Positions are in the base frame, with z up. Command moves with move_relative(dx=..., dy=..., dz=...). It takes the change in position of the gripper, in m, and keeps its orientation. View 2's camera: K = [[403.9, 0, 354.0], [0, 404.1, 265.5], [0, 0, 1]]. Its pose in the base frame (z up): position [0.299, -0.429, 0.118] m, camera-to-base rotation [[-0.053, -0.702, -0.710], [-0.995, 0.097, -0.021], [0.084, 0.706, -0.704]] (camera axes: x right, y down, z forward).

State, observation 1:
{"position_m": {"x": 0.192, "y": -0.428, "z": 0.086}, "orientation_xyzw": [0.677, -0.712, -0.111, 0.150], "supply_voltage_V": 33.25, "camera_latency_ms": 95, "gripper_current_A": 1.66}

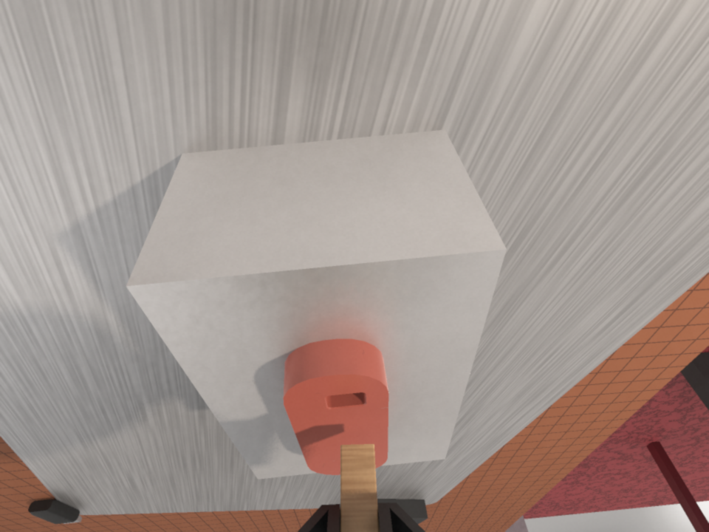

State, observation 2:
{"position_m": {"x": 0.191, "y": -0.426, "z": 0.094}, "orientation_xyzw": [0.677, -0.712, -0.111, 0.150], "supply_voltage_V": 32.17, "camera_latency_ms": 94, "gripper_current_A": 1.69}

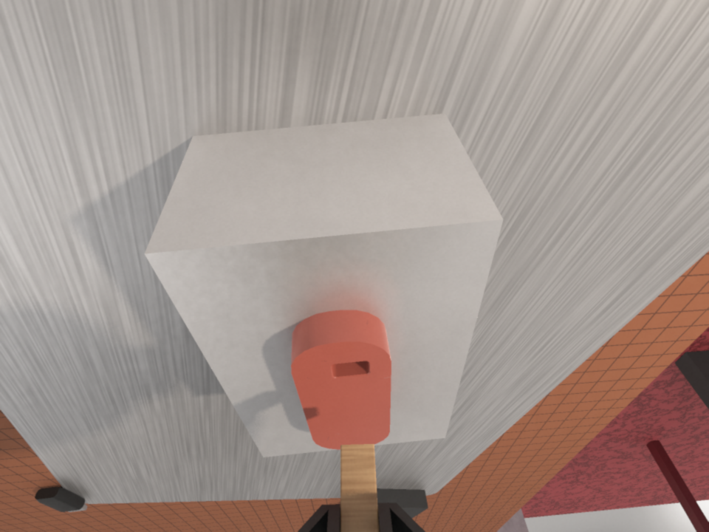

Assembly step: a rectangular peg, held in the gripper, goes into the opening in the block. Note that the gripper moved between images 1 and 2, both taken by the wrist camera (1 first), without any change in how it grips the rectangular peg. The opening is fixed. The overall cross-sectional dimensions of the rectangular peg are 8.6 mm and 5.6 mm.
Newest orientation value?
[0.677, -0.712, -0.111, 0.150]
